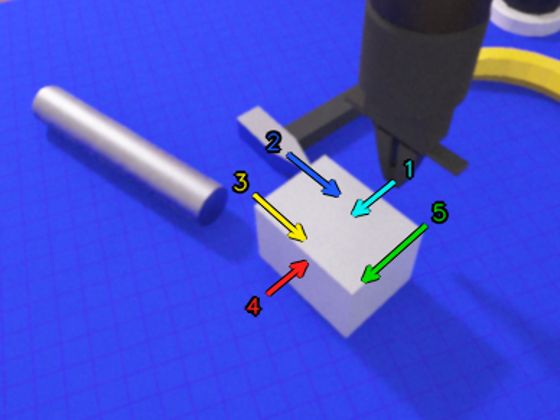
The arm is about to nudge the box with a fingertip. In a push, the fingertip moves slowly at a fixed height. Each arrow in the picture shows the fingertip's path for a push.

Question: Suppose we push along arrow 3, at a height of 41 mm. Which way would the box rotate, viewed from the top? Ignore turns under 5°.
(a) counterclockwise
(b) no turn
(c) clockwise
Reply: a
